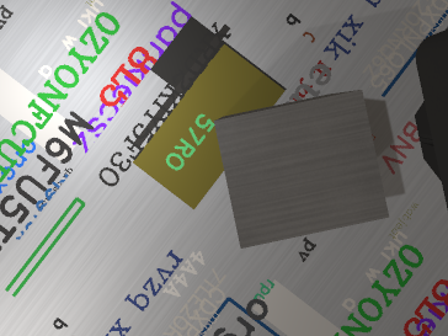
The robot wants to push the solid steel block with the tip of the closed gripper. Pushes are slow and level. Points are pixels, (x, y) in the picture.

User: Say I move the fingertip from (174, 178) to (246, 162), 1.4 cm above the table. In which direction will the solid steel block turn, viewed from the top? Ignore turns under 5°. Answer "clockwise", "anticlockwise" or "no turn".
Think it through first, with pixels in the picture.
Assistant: In the picture, it goes mostly right.
The center of mass is at (292, 158). Projected to the push's height, it's at (288, 153).
The push's line passes through the center of mass.
Pushing right, through the center of mass, slides it with almost no turn.
Answer: no turn
